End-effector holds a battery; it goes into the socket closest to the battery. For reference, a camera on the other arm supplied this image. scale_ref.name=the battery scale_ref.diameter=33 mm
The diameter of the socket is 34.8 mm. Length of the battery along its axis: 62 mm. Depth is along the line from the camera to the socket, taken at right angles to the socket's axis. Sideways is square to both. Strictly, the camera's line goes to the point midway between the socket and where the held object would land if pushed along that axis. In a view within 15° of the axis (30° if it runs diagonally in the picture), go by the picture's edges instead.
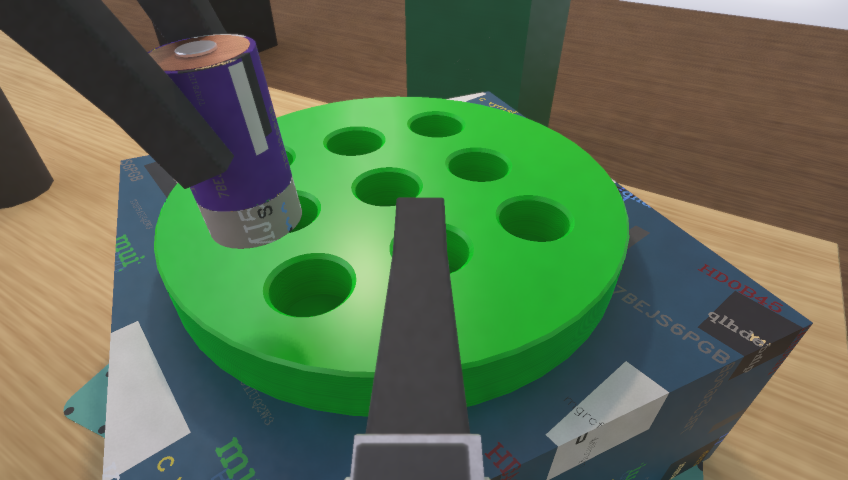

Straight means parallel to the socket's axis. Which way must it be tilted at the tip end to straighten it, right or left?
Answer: left
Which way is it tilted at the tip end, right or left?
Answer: right
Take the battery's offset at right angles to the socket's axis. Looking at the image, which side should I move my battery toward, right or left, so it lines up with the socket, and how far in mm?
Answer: Right, 14 mm
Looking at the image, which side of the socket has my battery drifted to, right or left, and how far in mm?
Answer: Left, 14 mm
